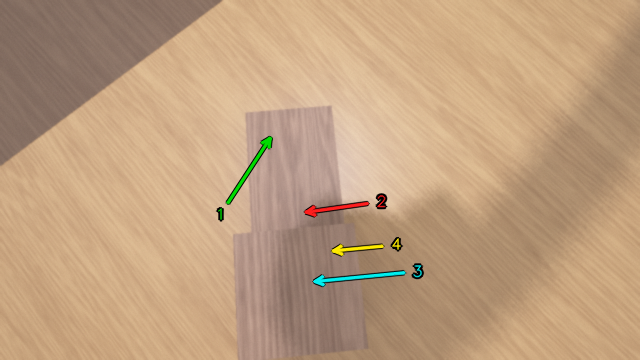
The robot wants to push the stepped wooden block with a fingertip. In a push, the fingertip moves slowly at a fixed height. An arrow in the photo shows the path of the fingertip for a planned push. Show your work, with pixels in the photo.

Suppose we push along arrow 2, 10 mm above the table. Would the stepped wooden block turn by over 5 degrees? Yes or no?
Center of mass: (299, 254)
Path: (367, 203) to (306, 212)
Looking along the push, its line passes 26 mm right of the center of mass.
Pushing on the right turns it counterclockwise.
Answer: Yes
